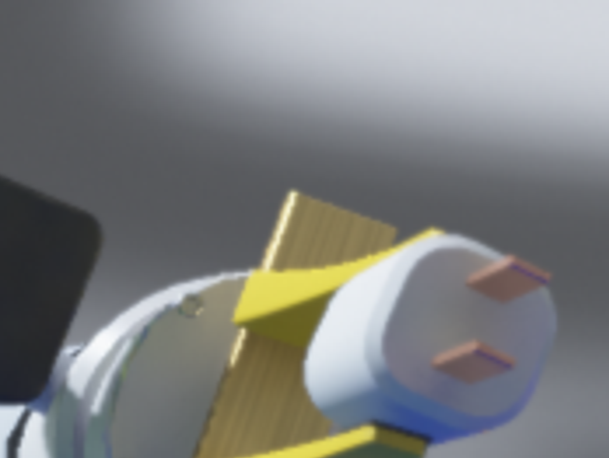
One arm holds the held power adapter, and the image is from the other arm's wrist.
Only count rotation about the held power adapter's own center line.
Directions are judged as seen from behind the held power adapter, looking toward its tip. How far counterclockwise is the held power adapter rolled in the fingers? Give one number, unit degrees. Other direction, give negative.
6

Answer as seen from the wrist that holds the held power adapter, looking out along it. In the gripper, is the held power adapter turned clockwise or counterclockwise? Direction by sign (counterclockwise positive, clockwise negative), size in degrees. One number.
6

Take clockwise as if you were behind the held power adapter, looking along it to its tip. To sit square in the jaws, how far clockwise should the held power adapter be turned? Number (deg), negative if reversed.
6

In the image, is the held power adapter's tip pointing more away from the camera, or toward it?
toward
